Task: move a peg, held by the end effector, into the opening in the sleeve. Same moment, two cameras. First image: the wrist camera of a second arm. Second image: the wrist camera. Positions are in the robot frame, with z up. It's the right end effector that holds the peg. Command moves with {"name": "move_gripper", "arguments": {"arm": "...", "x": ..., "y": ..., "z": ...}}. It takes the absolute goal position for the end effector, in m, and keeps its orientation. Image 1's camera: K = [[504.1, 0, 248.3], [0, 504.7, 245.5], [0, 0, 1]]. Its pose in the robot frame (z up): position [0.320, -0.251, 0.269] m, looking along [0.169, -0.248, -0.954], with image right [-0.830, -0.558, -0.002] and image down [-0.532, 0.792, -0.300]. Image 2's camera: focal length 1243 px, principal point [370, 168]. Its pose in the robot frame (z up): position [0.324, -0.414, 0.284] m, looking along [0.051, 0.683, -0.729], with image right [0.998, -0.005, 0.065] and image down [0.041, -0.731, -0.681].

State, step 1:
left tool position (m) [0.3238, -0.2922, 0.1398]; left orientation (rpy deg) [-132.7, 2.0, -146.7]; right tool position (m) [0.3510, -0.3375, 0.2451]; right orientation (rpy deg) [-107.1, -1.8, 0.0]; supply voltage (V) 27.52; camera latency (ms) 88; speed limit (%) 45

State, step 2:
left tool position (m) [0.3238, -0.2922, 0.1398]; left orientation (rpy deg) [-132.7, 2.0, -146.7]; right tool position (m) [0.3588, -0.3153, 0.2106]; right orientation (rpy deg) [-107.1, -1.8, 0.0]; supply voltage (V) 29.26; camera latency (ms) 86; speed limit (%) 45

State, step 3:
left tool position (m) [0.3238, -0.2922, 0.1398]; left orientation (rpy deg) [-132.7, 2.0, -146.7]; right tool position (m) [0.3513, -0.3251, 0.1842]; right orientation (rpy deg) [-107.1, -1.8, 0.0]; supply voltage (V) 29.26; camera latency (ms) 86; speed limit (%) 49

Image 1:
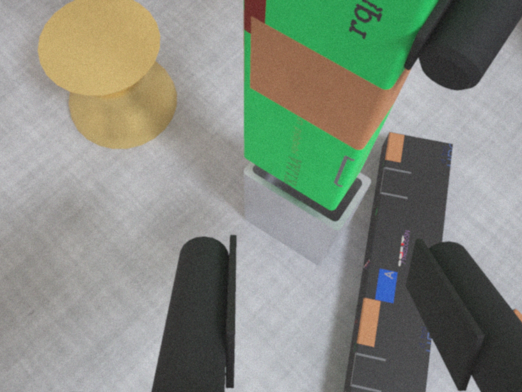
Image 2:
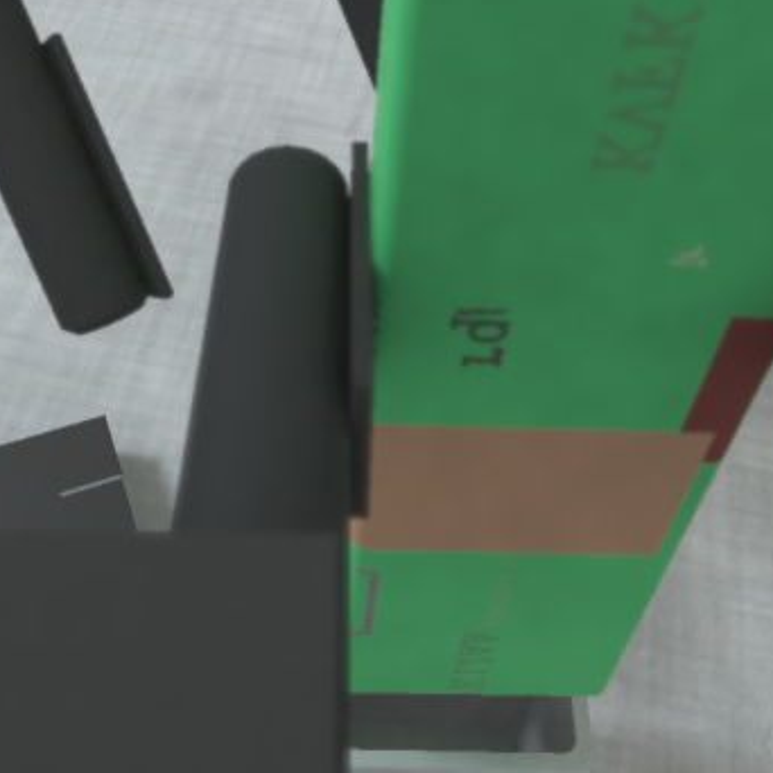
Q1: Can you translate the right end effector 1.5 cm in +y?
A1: {"name": "move_gripper", "arguments": {"arm": "right", "x": 0.3513, "y": -0.3101, "z": 0.1842}}
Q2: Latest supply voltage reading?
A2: 29.26 V
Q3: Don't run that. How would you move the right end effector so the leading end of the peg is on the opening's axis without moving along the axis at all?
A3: {"name": "move_gripper", "arguments": {"arm": "right", "x": 0.3490, "y": -0.3282, "z": 0.1842}}
